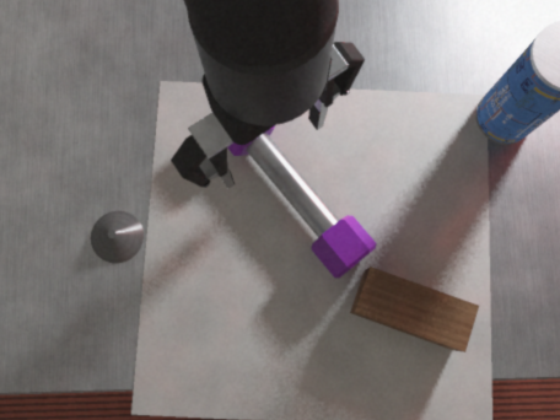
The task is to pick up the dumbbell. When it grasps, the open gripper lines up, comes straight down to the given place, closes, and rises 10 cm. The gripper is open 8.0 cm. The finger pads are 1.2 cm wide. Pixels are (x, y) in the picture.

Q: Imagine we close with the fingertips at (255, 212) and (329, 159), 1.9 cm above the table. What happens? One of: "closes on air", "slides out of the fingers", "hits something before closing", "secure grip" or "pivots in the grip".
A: secure grip
